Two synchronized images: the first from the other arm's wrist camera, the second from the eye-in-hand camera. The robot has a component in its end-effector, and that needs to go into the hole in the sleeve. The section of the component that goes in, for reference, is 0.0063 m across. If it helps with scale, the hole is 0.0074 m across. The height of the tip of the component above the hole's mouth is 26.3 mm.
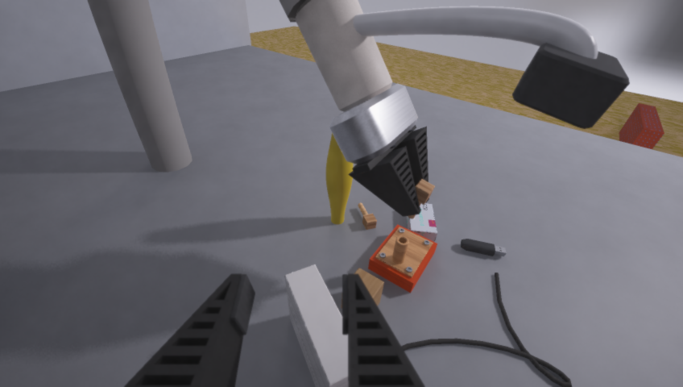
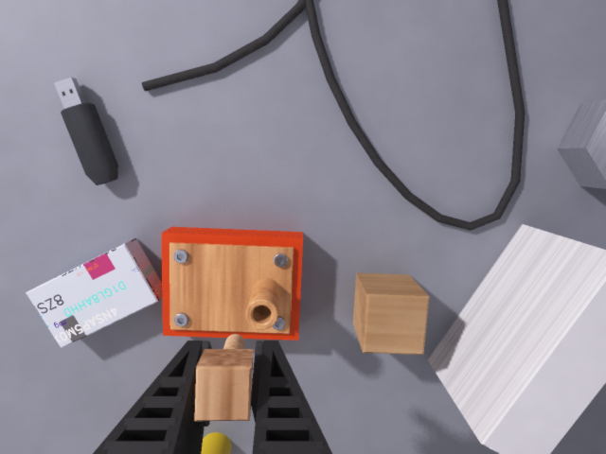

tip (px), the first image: [411, 216]
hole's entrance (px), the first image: [402, 239]
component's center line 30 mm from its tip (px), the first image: [421, 193]
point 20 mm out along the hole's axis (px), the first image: [406, 224]
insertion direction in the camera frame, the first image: [-0.05, 0.79, 0.61]
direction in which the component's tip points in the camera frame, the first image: [-0.14, 0.68, 0.72]
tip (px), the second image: [235, 343]
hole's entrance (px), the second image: [261, 315]
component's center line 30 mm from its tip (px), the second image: [226, 378]
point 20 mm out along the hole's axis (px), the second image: [256, 337]
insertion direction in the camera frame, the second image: [-0.02, -0.17, 0.98]
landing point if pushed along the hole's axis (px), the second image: [245, 312]
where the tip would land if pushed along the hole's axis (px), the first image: [406, 236]
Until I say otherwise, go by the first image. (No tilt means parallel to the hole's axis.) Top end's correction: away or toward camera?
away
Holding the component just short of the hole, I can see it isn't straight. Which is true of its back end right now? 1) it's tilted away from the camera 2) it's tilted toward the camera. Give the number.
2
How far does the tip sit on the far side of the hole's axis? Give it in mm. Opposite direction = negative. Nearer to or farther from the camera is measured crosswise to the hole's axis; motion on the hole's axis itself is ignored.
+6.0
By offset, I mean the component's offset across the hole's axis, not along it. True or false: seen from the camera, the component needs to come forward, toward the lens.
True
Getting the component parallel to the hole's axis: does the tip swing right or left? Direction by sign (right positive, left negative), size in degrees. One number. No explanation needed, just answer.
+8
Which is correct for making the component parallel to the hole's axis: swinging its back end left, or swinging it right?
left
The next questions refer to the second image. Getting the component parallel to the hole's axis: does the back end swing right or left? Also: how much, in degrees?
left, 2 degrees
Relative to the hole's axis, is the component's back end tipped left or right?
right
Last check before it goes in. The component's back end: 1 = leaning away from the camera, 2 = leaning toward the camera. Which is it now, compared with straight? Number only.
2
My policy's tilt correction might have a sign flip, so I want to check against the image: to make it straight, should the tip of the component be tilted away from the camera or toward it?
The tip should be tilted toward the camera.
